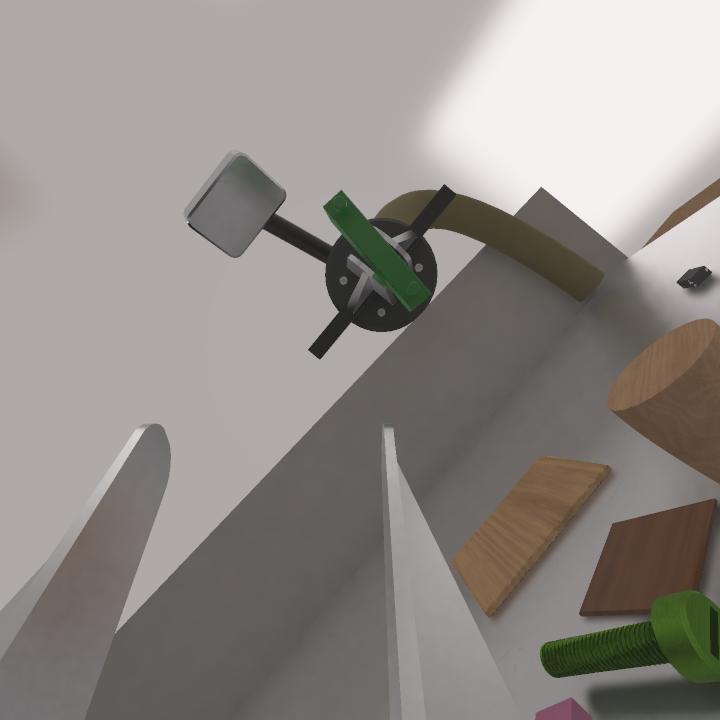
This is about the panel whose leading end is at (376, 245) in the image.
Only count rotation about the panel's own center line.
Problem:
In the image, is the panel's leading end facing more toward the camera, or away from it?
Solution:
toward
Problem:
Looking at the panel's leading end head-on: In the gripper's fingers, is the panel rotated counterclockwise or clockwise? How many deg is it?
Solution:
clockwise, 9°
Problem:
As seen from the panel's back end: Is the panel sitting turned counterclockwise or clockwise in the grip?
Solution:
counterclockwise
